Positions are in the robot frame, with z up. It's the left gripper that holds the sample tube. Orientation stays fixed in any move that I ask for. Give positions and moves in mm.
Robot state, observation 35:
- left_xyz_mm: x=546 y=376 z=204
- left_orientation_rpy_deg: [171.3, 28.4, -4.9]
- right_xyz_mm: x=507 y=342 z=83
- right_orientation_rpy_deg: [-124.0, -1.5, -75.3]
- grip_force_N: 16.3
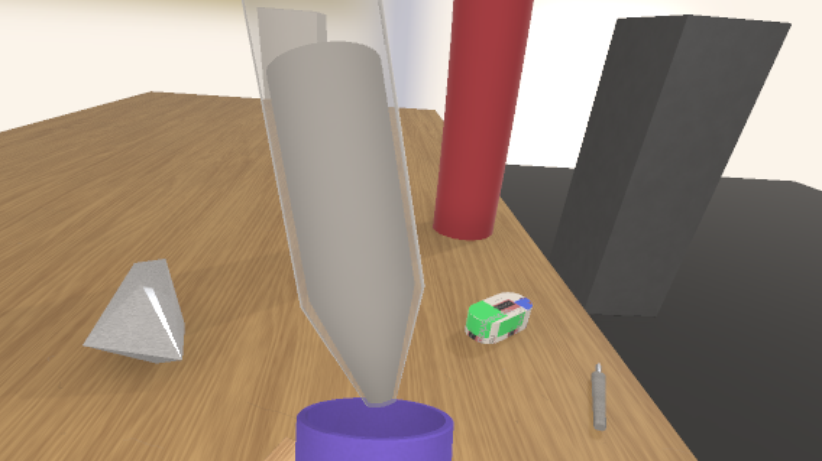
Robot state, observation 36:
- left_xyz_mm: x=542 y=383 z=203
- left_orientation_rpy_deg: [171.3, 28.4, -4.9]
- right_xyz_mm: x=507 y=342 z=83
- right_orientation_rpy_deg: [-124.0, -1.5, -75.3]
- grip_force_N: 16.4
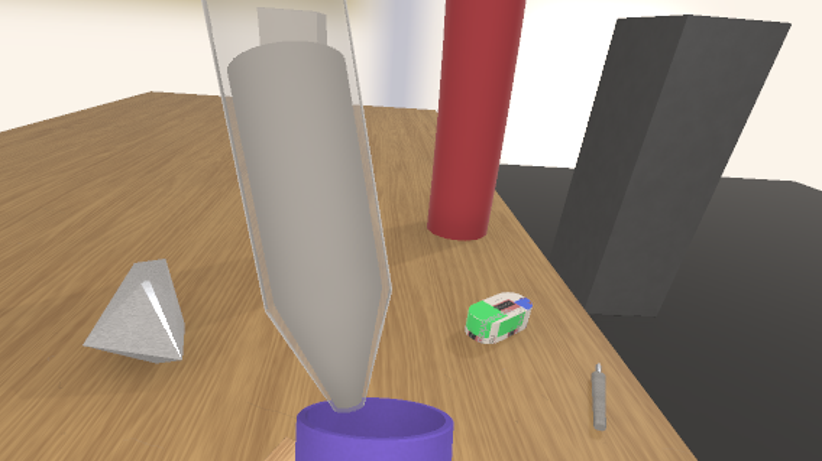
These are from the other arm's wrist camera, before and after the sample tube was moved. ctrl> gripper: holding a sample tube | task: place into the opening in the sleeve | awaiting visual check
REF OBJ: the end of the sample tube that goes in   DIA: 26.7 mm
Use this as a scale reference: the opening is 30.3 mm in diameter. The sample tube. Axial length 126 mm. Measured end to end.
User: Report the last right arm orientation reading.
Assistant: [-124.0, -1.5, -75.3]
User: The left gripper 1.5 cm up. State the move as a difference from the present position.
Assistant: x=0 y=0 z=15
